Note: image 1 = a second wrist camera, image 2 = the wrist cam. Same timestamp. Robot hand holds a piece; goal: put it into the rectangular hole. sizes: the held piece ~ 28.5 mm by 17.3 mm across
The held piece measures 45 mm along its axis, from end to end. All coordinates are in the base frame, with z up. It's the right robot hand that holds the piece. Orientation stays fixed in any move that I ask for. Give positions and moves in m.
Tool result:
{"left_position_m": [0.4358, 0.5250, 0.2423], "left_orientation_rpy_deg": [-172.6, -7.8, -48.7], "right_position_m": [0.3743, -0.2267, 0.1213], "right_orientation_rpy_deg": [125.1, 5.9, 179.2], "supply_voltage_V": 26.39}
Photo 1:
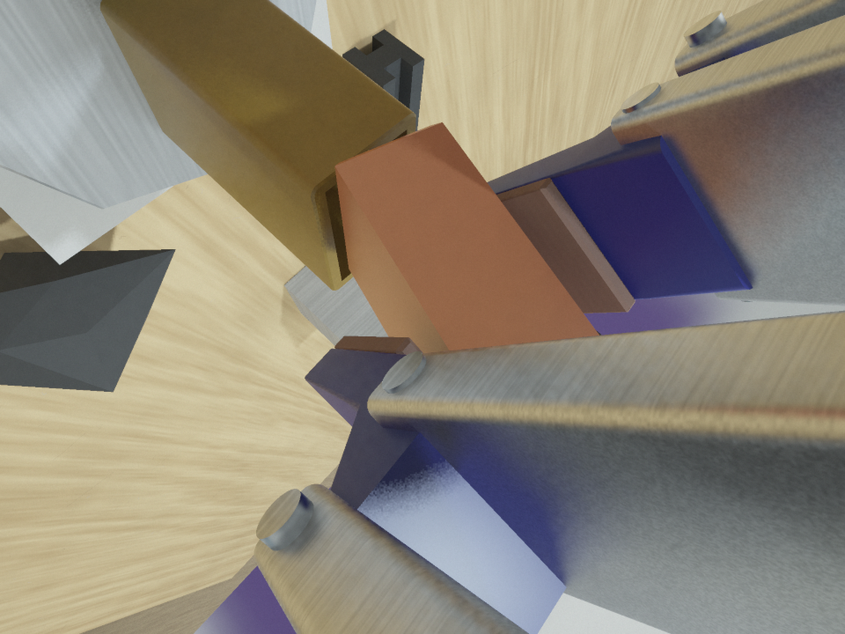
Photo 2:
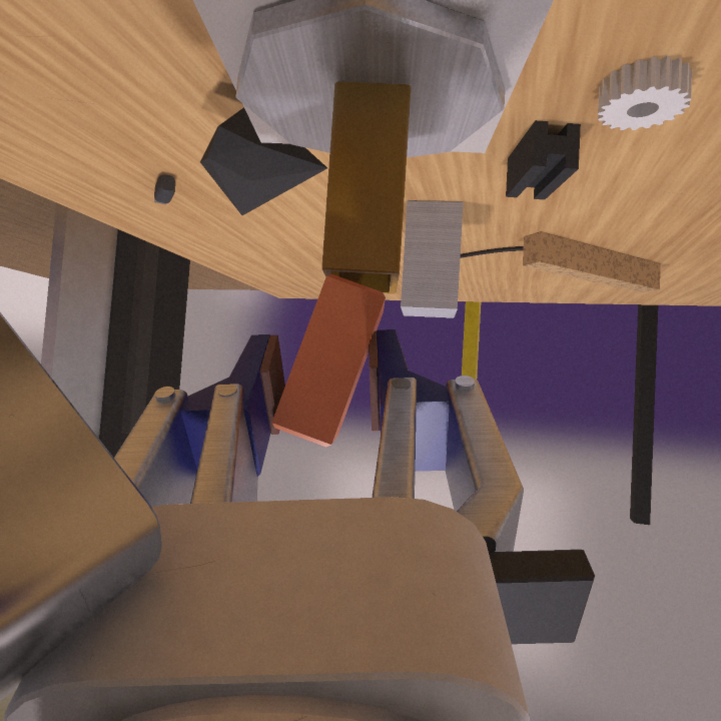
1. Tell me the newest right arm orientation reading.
[125.1, 5.9, 179.2]
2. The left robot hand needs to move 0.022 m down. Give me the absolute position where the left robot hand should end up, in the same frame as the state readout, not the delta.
[0.4358, 0.5250, 0.2203]
